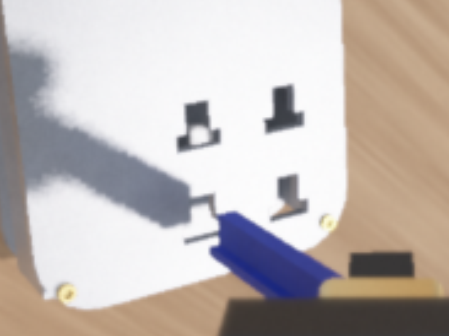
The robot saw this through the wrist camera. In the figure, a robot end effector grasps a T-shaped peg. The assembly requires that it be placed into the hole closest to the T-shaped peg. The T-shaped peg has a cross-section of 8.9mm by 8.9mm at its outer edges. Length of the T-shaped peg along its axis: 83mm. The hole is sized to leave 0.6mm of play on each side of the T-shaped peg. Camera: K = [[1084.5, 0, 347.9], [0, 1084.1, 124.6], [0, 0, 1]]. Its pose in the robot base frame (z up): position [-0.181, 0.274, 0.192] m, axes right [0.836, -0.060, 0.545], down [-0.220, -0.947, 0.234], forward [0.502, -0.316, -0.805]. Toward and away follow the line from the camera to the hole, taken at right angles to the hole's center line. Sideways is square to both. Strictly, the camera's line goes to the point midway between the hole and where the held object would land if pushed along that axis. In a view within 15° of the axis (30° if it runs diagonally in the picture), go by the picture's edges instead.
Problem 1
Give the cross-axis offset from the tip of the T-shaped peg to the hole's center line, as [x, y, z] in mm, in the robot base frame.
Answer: [-0.7, 0.3, 0.0]
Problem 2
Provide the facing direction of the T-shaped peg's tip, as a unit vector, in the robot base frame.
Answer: [0.00, -0.01, -1.00]
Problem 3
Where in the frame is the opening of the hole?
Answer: [204, 217]
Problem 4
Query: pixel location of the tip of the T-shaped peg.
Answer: [226, 230]
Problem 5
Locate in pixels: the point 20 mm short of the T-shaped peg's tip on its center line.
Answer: [273, 262]
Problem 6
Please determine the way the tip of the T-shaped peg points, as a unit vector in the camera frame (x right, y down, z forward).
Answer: [-0.55, -0.22, 0.81]
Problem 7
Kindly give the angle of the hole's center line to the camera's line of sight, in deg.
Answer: 32°
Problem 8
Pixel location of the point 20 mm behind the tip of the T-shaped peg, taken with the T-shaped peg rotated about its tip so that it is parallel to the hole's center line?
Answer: [273, 263]
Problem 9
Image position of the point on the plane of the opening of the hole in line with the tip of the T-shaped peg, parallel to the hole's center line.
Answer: [207, 218]
